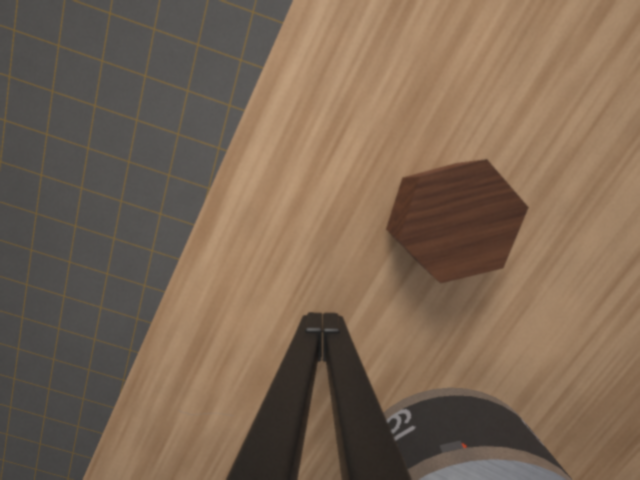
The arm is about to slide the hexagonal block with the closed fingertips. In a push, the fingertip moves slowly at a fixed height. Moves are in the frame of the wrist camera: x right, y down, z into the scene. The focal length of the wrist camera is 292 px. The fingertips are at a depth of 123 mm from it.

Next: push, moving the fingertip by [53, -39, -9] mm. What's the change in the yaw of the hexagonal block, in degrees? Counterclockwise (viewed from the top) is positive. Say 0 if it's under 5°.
48
